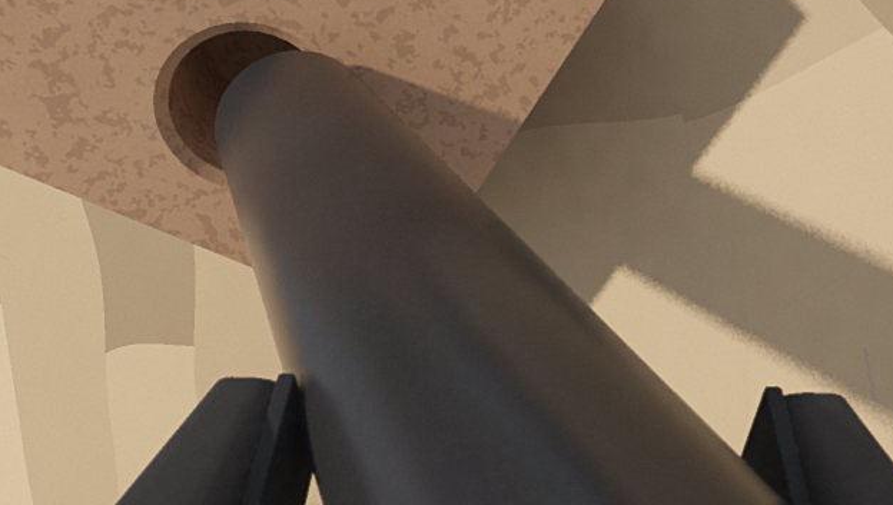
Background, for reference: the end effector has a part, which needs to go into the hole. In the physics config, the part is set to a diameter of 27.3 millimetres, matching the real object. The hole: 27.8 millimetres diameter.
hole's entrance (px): (250, 110)
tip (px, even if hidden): (296, 124)
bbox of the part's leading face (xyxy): [226, 59, 361, 186]
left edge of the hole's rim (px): (166, 90)
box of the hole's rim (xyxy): [165, 34, 330, 181]
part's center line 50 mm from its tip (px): (368, 243)
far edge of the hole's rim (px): (234, 179)
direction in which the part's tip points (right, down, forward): [-0.41, -0.33, 0.85]
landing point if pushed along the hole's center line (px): (297, 118)
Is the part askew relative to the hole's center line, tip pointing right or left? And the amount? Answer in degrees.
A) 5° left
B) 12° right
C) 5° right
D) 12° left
D
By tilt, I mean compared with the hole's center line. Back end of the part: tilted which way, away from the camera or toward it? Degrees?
Toward the camera, 8°
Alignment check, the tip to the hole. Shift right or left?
left
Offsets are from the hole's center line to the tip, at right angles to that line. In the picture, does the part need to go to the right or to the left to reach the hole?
It needs to go to the left.
